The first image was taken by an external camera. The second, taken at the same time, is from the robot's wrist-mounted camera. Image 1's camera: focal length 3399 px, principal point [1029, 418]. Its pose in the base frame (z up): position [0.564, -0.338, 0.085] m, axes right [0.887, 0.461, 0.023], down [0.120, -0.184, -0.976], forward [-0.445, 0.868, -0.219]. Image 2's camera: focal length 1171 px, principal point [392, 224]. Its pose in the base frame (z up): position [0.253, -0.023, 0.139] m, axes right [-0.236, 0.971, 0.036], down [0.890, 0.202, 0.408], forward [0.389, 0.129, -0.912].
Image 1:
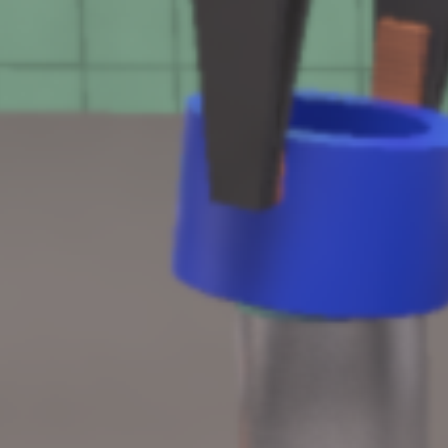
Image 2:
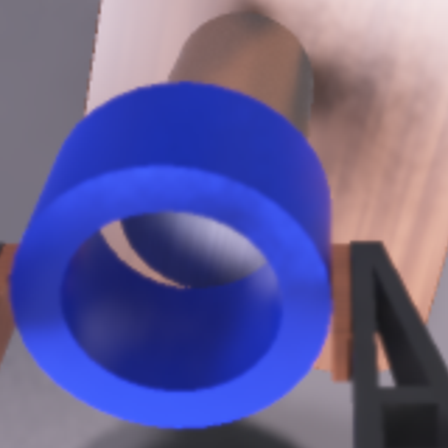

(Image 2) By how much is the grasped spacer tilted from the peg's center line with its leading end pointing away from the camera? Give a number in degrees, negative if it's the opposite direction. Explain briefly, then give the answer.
Leading end at [192, 208]
10 mm back along its center line: [182, 254]
If it were straight, that would be at [181, 244]
The difference has a component of 9.6 px farther from the camera
At about 8.14 px/mm, that's 9.6 / 8.14 = 1.2 mm
Its tail end leans asin(1.2 / 10) = 7° that way, so its leading end points closer to the camera
=> -7
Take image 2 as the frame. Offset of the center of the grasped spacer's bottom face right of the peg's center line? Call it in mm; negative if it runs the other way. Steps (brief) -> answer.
Leading end at [192, 208], peg at [210, 209]
Gap along the axis ≈ 2.6 mm
Pushed straight on, it lands at [194, 199]
Its miss has a component of 17.3 px left
Scale that way ≈ 8.43 px/mm
Offset = 17.3 / 8.43 = 2.1 mm
=> -2.1
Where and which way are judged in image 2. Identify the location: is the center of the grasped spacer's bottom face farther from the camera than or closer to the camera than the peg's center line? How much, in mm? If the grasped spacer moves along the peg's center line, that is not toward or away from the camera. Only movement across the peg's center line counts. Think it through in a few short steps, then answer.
Image 2: leading end at [192, 208], peg at [210, 209]
Image 1: leading end at [315, 283], peg at [331, 303]
Let g be the gap along the axis, d the offset away from image 2's camera, and s the offset to the right in image 2
s ≈ -2.0 mm
In image 2 it looks 0.5 mm out along the axis: 0.41 g + 0.91 d + 0.02 s = 0.5
In image 1 it looks 2.4 mm out along the axis: 0.98 g - 0.13 d + 0.14 s = 2.4
Solving: g = 2.7 mm, d = -0.6 mm
=> 0.6 mm closer
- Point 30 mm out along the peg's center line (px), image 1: [326, 49]
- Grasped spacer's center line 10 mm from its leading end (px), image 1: [323, 200]
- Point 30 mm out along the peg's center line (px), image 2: [177, 331]
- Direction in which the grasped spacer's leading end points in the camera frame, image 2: [-0.04, -0.52, 0.85]
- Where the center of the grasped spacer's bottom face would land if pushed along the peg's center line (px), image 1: [315, 305]
